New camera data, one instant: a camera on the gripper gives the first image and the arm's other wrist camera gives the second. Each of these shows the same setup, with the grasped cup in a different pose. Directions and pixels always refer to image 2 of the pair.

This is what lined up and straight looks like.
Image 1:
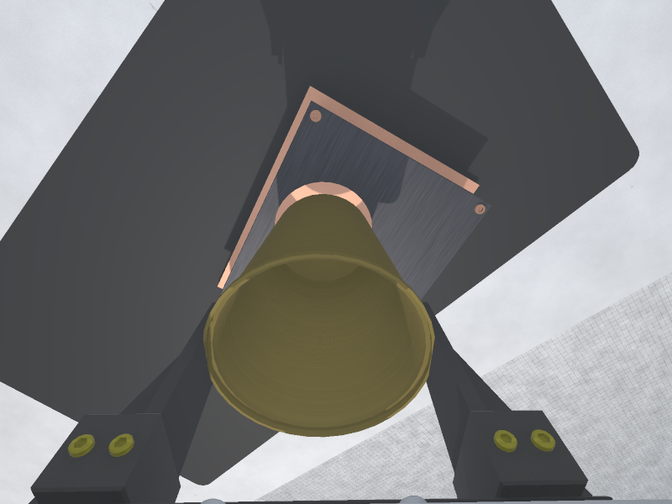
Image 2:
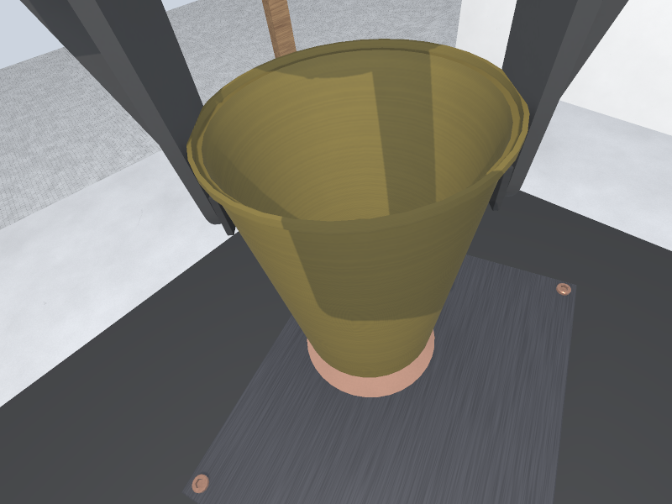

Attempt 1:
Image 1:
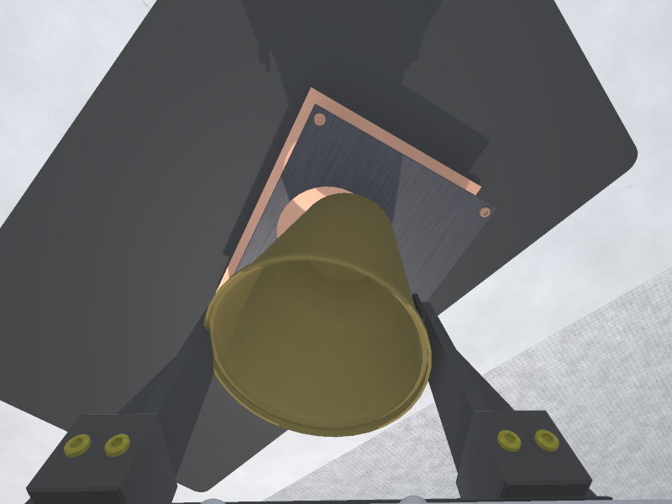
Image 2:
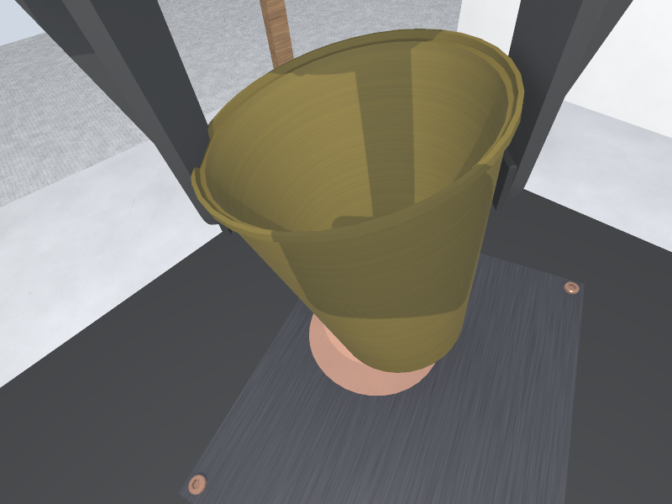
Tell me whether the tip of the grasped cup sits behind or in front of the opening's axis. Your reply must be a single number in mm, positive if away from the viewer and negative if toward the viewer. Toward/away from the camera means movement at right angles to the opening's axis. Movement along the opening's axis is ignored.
3.9
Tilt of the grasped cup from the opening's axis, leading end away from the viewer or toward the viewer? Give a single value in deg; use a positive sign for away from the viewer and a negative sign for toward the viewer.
2.1
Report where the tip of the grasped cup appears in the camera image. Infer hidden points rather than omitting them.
x=397, y=310
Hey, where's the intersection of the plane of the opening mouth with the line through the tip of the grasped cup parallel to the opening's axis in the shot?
x=396, y=322
